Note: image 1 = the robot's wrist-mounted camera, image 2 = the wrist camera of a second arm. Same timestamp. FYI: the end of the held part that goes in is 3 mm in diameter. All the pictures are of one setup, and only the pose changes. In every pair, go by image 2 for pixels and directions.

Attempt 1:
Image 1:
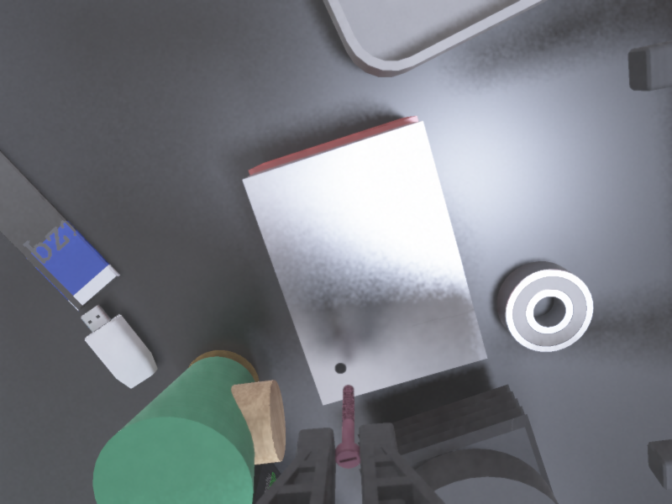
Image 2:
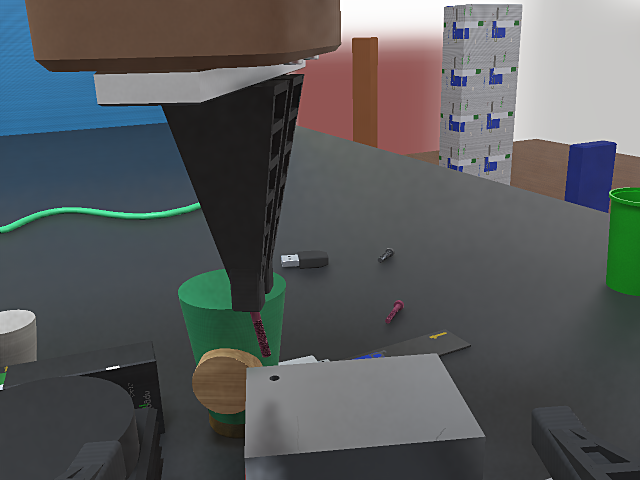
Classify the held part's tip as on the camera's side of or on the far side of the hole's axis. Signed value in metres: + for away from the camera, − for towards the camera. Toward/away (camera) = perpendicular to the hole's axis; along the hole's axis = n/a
-0.002

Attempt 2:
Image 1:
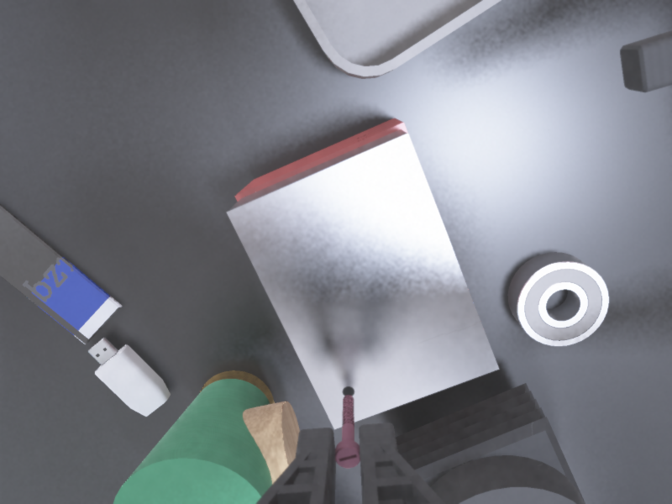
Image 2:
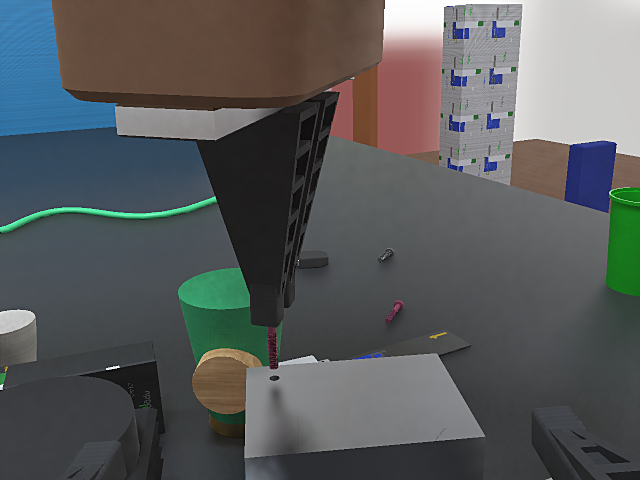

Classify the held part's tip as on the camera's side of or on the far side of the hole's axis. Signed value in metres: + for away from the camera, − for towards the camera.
0.000

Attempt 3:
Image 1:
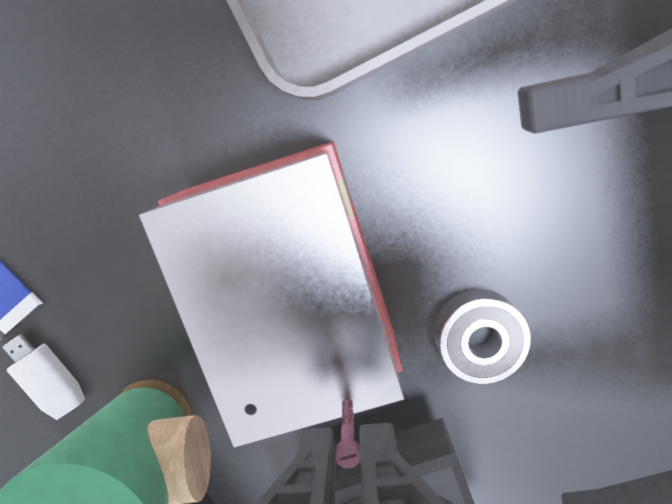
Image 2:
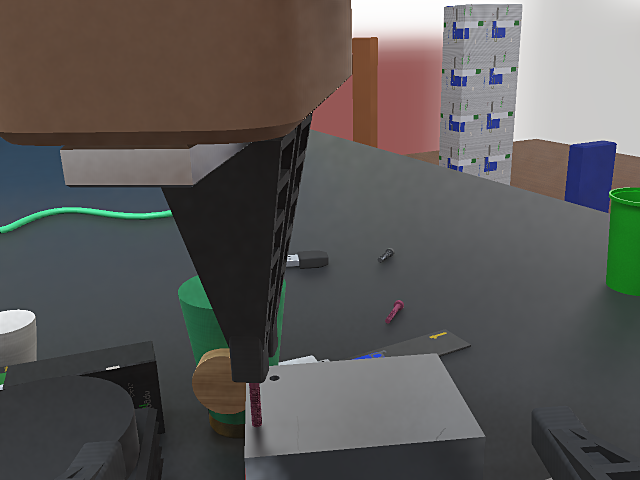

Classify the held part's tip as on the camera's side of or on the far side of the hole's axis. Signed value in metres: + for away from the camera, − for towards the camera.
-0.024

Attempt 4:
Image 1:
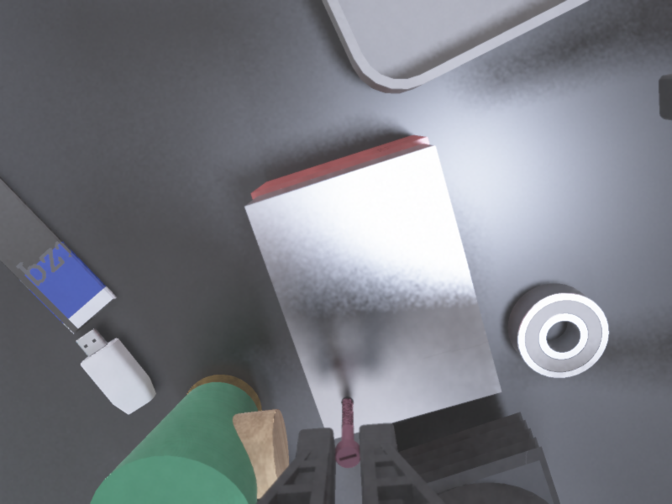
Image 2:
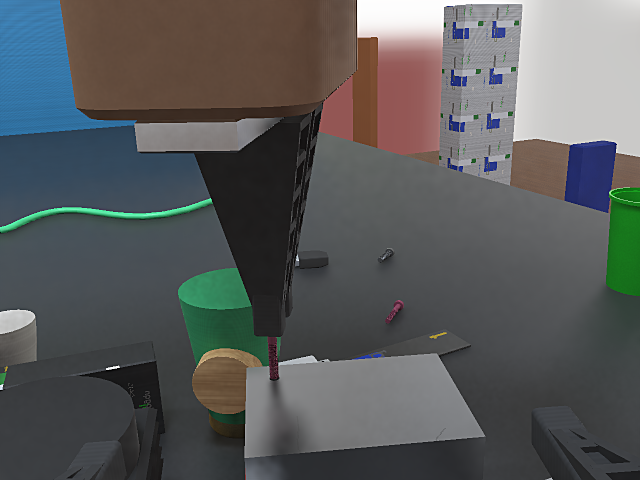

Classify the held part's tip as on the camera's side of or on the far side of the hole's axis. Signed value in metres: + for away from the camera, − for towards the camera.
0.000

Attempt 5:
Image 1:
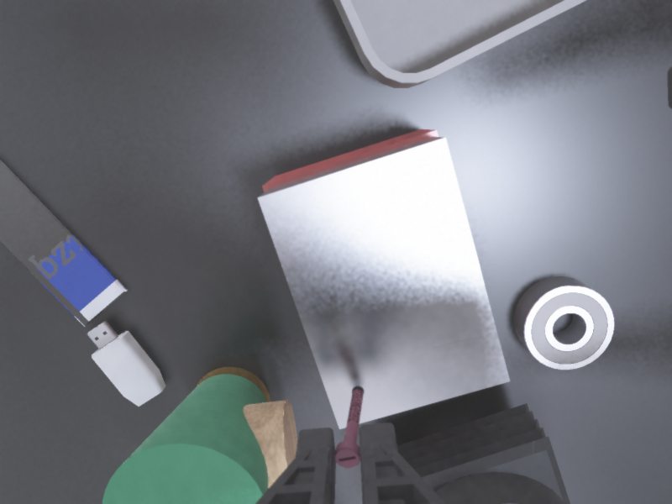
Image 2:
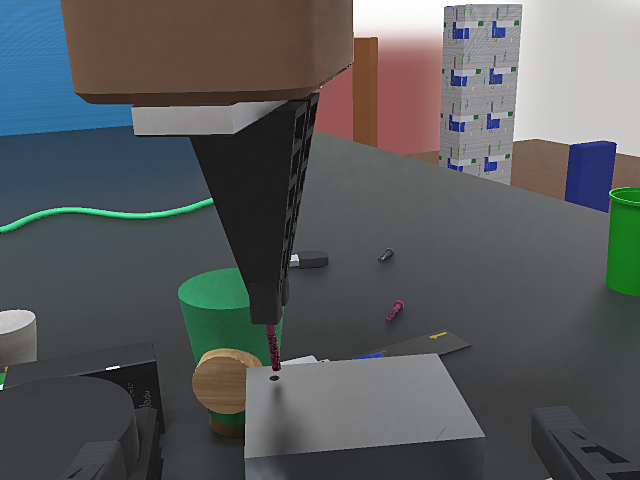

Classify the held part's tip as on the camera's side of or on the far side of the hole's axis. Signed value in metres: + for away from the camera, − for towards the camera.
0.000

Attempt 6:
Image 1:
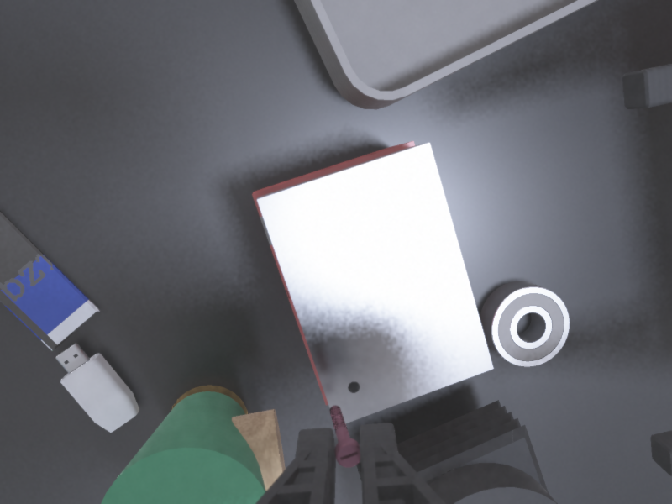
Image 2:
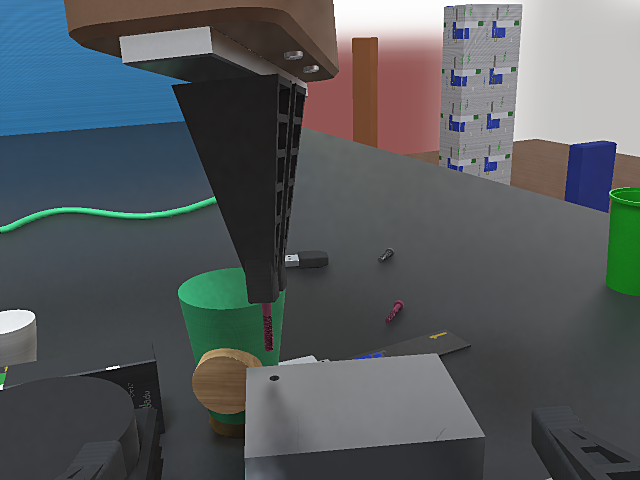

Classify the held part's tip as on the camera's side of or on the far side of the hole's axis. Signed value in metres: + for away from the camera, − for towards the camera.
0.007
